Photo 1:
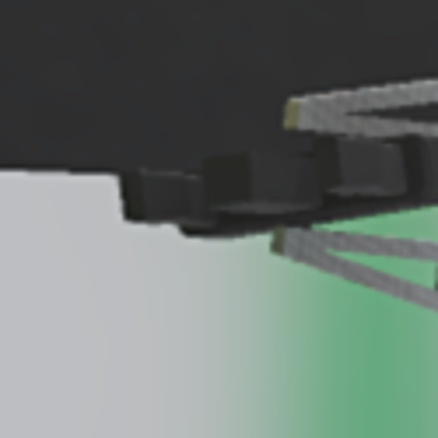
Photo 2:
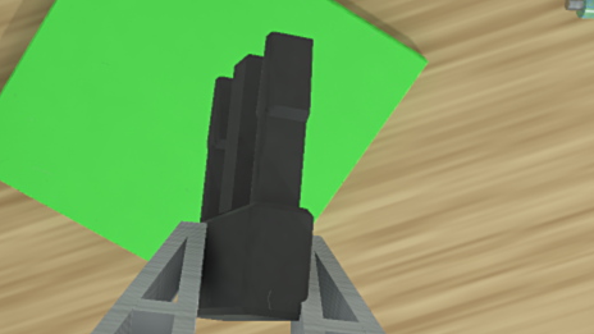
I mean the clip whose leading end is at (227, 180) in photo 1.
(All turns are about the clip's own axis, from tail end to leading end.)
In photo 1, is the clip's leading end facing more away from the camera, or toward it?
toward
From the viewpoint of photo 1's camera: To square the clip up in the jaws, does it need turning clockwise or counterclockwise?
clockwise
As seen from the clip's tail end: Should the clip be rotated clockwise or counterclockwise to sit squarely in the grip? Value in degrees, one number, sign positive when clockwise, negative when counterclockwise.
-15
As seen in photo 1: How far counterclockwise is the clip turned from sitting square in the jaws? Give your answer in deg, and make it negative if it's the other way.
+15
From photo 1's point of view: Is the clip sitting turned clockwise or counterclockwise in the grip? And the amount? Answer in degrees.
counterclockwise, 15°
